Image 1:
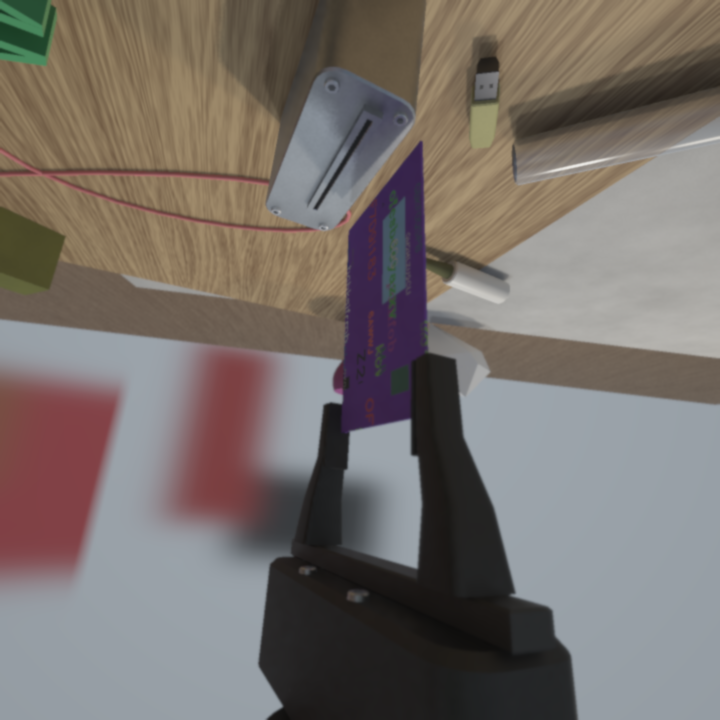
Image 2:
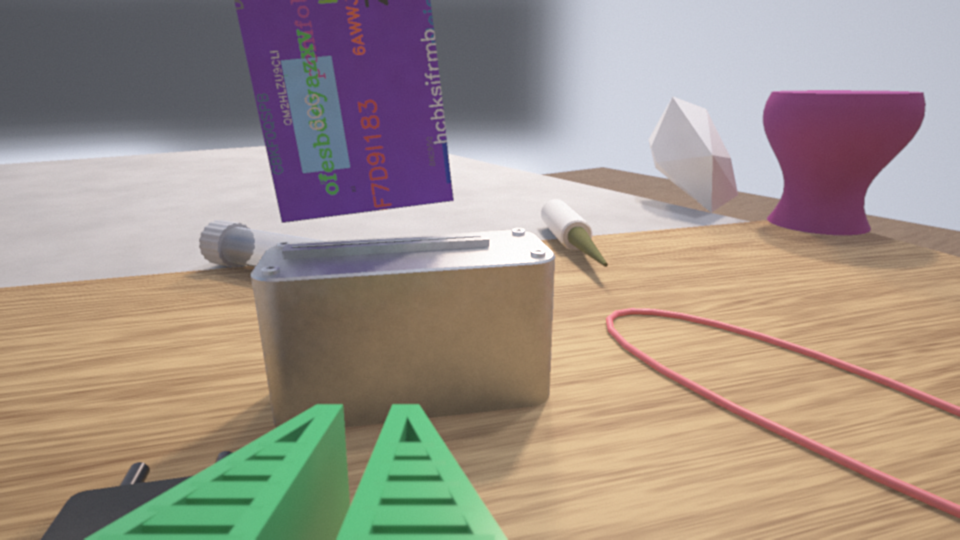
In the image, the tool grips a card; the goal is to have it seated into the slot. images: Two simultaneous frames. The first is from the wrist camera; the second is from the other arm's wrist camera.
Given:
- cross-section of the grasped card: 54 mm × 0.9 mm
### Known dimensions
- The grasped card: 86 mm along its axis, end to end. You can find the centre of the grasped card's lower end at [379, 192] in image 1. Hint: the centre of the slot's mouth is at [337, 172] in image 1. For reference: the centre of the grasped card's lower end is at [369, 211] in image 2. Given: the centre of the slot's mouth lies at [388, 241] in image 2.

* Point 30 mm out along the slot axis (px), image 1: [327, 245]
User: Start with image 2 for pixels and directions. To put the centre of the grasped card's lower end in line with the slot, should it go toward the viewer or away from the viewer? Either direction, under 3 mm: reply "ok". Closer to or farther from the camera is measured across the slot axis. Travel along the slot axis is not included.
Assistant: Toward
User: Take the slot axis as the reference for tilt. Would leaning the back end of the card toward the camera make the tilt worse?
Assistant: No
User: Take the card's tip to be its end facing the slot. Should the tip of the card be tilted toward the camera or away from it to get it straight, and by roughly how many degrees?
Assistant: Away from the camera, 3°
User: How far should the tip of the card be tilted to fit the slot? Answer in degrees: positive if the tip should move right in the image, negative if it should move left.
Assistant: -5°
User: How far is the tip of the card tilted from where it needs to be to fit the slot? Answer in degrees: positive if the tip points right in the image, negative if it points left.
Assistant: +5°
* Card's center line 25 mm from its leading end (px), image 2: [356, 130]
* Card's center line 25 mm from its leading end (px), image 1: [379, 252]
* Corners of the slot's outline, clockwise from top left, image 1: [366, 120], [371, 123], [317, 209], [313, 208]
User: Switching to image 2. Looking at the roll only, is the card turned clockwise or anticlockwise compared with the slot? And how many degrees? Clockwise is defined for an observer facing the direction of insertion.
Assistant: Clockwise, 1°
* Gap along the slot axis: 6 mm
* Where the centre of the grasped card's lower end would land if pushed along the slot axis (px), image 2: [370, 229]
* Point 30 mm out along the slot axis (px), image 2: [381, 137]
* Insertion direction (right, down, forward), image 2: [0.01, 0.94, 0.33]
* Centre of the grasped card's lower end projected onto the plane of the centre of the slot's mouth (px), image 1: [381, 179]
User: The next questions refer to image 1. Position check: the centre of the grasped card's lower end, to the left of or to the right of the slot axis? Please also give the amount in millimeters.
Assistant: Right, 16 mm
